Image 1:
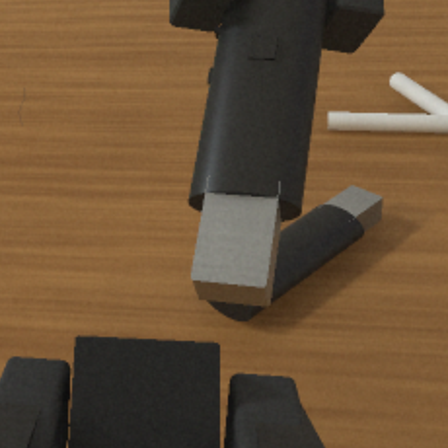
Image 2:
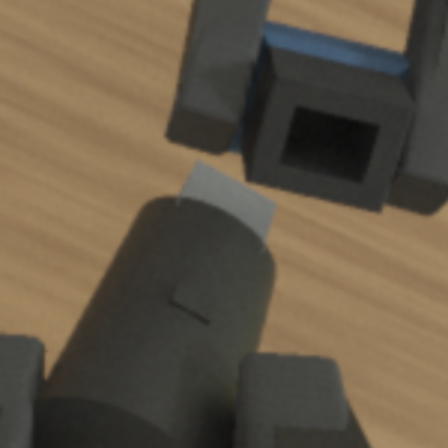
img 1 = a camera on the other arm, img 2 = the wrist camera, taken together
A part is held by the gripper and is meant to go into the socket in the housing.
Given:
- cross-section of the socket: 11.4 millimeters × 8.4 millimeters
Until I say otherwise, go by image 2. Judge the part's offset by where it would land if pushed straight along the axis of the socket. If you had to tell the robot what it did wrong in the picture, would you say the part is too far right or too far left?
I'd say it's too far left.
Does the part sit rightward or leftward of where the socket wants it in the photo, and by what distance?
Leftward, 14.8 mm
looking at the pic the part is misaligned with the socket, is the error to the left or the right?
to the left
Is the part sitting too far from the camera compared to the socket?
Yes
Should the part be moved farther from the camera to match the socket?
No
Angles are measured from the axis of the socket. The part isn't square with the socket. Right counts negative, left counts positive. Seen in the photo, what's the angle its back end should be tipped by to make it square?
-9°
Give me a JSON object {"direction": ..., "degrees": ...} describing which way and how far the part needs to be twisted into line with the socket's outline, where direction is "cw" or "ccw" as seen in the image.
{"direction": "ccw", "degrees": 14}
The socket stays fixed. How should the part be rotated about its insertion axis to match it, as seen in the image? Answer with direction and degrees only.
counterclockwise 14 degrees
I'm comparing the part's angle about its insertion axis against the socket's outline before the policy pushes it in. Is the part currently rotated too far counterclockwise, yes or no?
No.
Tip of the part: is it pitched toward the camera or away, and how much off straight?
Away, 2°
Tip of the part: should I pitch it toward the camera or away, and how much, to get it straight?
Toward, 2°
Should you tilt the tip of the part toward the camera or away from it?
toward
